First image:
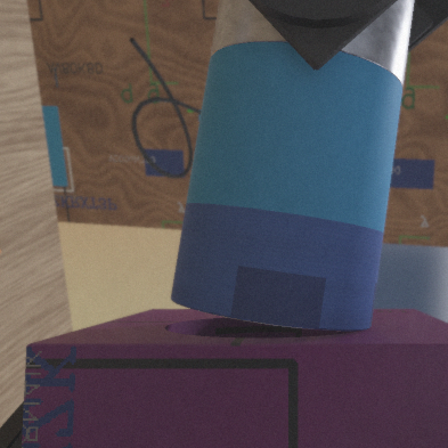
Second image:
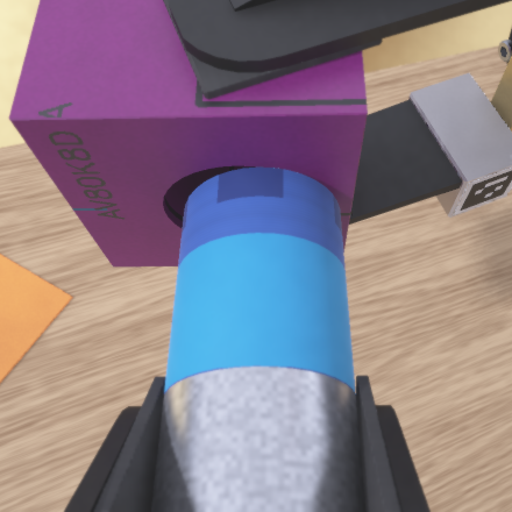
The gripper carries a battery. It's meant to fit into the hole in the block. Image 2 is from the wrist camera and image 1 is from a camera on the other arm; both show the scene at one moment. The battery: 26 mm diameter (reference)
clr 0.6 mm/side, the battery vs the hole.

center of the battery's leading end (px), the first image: (271, 313)
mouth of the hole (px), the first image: (267, 325)
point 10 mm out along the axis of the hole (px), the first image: (268, 251)
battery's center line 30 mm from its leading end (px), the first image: (304, 90)
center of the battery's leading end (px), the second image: (262, 217)
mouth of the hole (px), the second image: (243, 209)
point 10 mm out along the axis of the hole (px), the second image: (242, 263)
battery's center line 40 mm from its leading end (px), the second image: (259, 468)
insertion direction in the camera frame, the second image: [-0.01, -0.89, 0.46]
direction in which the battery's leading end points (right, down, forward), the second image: [-0.01, -0.81, 0.58]
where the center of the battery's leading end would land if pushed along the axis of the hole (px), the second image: (262, 207)
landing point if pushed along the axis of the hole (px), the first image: (271, 327)

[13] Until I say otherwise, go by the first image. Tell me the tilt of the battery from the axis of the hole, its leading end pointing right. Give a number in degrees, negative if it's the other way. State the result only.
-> -8.1

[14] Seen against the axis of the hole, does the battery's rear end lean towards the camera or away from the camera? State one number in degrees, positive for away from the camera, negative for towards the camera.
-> -1.2

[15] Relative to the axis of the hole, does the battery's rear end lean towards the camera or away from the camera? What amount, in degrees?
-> towards, 1.2°

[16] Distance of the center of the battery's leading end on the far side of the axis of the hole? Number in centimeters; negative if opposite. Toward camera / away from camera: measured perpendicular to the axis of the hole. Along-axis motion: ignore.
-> -0.33

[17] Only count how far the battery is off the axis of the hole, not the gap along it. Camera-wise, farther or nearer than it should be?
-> Nearer

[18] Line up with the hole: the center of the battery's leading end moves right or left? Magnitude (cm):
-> left, 0.05 cm

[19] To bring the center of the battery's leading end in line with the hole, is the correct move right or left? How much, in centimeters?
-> left, 0.05 cm

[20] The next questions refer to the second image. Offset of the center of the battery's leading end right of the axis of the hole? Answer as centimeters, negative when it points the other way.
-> 0.32
